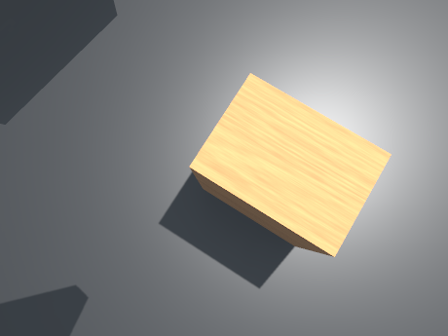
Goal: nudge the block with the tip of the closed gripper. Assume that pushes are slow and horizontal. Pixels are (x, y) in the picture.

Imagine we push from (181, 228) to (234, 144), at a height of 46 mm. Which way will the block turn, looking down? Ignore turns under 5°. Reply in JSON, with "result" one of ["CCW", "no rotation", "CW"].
{"result": "CW"}
